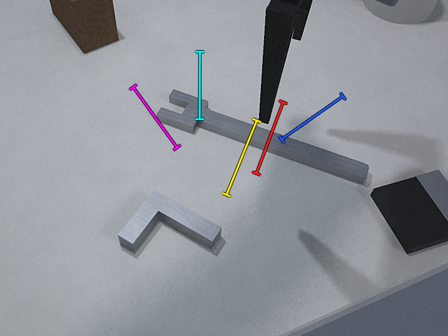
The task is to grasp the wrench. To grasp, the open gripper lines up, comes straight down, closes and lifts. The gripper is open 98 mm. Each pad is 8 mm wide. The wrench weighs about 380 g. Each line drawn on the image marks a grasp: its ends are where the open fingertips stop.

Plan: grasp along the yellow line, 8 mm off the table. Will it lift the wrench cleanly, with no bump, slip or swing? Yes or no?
Yes
